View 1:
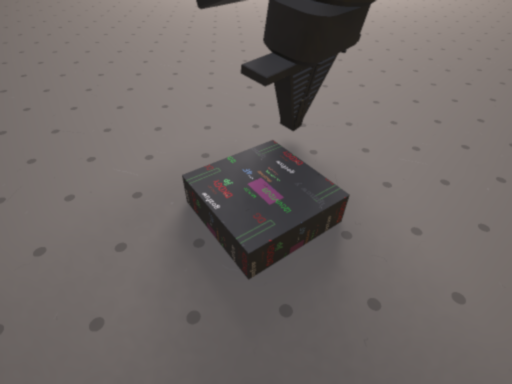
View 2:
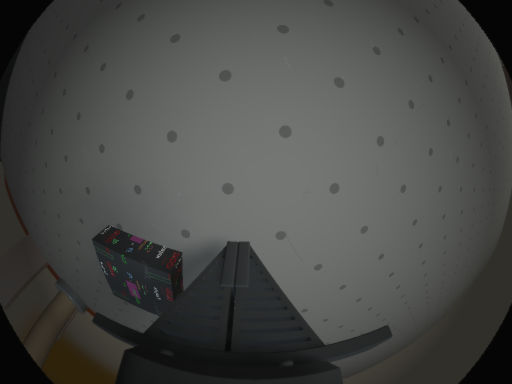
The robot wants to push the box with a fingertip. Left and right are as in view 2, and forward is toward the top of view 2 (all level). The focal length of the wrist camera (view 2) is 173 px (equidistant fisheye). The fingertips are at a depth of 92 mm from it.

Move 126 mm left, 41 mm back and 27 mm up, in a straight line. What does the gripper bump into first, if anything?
The box

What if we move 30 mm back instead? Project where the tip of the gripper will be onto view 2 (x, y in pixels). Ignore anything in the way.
(241, 284)

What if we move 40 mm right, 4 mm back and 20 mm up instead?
(318, 277)

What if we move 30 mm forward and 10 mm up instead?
(234, 209)

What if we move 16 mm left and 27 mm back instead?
(217, 280)
